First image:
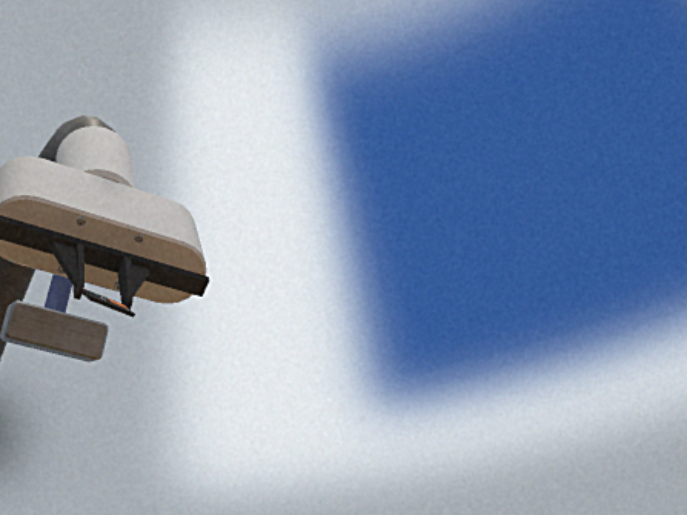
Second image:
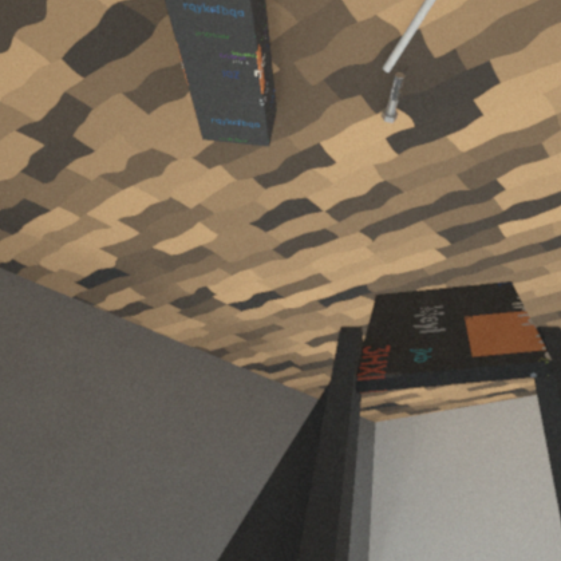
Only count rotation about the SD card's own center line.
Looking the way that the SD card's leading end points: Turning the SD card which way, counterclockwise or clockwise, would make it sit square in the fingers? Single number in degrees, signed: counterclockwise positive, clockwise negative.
-6

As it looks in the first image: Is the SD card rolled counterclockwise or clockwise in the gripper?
Clockwise

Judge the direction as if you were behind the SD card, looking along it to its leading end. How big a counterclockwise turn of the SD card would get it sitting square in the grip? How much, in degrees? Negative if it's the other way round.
-6
